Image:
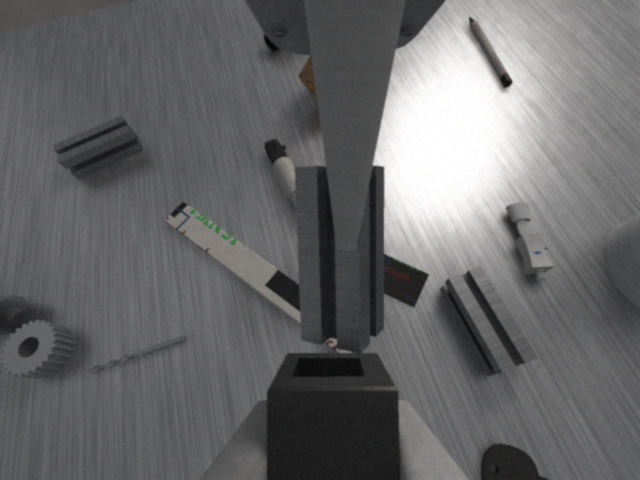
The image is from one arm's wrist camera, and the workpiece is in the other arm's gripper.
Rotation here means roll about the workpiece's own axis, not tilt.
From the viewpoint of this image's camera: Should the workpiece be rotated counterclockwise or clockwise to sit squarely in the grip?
counterclockwise
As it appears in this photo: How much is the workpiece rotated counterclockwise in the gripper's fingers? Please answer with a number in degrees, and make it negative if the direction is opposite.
-28
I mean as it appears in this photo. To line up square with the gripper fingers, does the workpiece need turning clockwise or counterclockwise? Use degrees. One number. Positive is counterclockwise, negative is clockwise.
28
